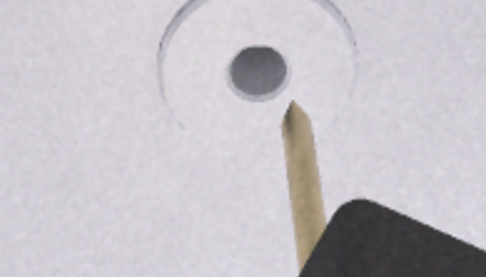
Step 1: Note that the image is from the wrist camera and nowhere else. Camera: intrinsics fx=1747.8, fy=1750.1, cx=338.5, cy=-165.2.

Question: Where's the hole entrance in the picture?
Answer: (258, 73)
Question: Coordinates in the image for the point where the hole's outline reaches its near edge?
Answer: (255, 48)
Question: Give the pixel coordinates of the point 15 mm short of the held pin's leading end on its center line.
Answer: (309, 220)
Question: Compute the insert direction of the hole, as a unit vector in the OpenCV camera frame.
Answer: [-0.09, -0.37, 0.93]
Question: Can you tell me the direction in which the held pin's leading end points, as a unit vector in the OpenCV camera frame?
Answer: [-0.09, -0.37, 0.93]
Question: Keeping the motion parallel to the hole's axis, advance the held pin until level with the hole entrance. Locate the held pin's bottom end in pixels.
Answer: (290, 83)
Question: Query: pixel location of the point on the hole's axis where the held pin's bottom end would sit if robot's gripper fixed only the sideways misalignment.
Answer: (260, 91)
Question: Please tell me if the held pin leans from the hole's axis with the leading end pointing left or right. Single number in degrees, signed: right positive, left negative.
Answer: 0.0
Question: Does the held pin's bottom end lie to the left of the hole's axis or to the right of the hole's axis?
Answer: right
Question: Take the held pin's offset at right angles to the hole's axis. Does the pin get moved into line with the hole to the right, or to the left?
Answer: left
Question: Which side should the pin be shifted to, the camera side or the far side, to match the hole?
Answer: The camera side, 1 mm.
